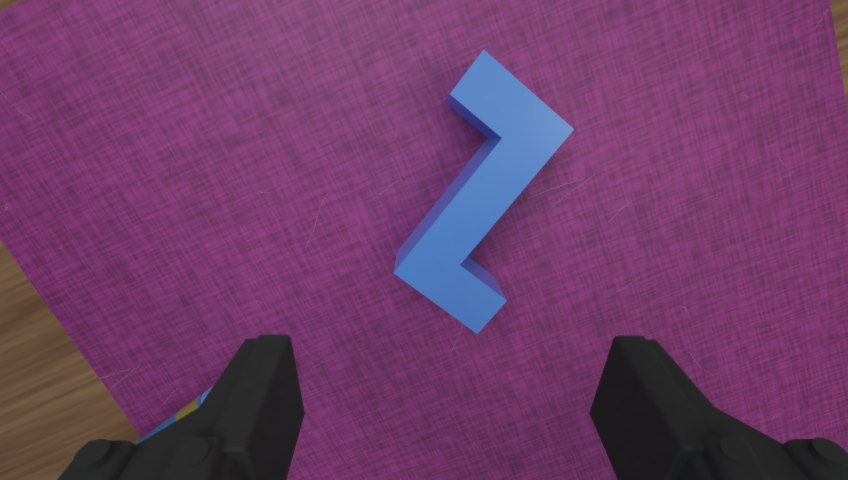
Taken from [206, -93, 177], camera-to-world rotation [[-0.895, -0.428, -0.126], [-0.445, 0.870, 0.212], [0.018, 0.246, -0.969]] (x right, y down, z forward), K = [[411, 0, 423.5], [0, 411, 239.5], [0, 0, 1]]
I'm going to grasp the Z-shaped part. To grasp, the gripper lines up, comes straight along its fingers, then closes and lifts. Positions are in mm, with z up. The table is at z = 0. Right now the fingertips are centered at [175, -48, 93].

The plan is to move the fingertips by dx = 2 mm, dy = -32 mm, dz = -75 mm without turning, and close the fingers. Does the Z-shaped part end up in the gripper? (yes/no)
yes

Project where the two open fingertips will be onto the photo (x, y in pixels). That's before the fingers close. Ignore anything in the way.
[378, 201] and [557, 202]

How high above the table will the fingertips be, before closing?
18 mm
